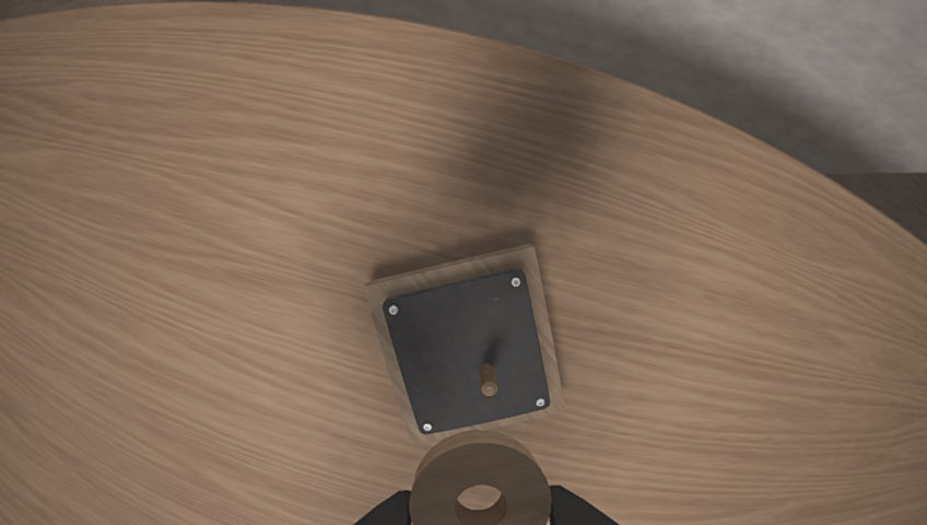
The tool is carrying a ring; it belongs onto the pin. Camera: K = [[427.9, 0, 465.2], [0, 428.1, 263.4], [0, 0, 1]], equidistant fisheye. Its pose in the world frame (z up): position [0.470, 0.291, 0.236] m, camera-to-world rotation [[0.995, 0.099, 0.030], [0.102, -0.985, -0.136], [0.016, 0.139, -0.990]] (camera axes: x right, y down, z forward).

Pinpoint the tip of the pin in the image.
[489, 390]
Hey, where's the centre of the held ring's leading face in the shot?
[478, 489]
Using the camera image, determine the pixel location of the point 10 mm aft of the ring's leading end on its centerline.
[480, 503]
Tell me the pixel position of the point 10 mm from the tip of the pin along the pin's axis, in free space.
[491, 400]
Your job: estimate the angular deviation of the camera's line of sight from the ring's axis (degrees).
24
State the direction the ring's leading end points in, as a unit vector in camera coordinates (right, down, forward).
[-0.03, 0.12, 0.99]
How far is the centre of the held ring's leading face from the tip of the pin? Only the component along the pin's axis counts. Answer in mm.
72.5 mm
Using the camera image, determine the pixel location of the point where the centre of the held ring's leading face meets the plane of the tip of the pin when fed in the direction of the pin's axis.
[471, 391]
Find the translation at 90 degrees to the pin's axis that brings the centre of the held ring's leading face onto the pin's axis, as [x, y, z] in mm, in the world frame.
[8.3, 1.1, 0.0]
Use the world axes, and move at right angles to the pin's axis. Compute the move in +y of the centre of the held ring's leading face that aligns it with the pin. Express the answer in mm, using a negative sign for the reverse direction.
+1.1
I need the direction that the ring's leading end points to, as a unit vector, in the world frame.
[0.01, -0.26, -0.97]
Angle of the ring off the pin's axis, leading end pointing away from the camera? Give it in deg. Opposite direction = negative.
+15
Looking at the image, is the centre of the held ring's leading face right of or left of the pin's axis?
left
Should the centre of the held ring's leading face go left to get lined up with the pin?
no
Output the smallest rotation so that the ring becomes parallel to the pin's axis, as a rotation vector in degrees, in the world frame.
[15, 1, 0]
